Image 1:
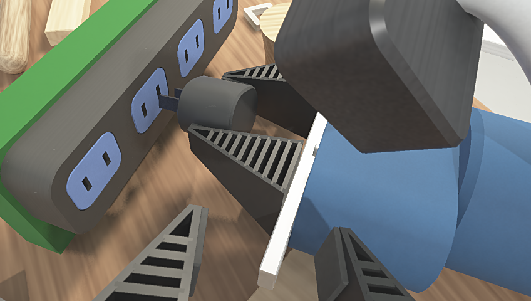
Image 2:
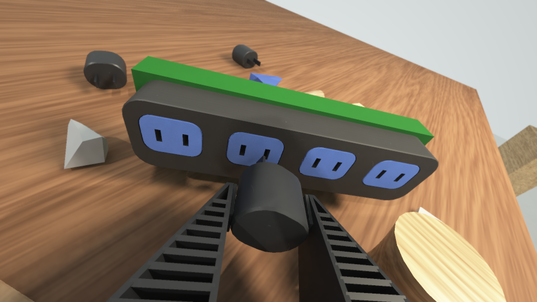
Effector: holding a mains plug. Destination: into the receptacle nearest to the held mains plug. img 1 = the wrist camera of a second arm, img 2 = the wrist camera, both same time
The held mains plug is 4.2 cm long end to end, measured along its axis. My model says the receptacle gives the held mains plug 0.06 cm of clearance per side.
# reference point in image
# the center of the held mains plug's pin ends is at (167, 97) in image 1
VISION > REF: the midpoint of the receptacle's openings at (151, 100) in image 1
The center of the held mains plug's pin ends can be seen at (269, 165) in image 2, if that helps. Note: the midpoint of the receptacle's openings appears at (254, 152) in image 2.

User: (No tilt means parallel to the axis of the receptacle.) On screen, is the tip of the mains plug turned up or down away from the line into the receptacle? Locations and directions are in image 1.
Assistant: down
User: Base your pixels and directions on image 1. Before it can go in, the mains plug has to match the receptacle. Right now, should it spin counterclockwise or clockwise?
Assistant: counterclockwise
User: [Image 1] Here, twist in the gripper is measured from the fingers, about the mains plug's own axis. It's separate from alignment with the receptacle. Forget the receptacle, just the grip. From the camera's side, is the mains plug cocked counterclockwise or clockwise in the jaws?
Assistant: clockwise
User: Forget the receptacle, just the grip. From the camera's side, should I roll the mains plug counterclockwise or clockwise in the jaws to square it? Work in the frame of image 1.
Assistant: counterclockwise
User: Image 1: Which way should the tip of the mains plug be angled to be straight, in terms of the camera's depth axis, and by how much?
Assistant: Toward the camera, 8°
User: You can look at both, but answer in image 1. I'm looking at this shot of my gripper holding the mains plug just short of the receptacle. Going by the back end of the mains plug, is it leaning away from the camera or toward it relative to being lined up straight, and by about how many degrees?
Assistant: Toward the camera, 8°
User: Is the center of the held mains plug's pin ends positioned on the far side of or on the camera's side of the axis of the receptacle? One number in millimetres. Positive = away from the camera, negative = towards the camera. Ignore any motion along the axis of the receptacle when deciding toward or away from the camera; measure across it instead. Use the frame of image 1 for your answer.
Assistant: +11
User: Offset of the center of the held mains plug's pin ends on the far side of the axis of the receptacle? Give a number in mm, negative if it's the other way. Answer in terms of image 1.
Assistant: +11
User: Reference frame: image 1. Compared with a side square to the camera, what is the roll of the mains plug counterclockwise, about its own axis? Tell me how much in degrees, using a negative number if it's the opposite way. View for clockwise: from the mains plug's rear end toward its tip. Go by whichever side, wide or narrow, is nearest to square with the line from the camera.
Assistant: +23
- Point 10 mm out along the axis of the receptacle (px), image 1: (171, 107)
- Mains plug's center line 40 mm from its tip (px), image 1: (242, 115)
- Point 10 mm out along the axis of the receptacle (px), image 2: (253, 166)
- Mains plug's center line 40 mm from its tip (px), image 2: (269, 230)
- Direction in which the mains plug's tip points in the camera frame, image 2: [0.01, -0.58, 0.82]
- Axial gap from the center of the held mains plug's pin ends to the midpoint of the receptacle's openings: 2 mm
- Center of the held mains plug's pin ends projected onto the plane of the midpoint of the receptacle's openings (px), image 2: (269, 162)
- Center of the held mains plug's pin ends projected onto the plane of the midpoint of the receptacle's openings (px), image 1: (164, 96)
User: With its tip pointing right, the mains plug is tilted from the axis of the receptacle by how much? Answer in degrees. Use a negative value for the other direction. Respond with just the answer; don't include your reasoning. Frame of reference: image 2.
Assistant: +1
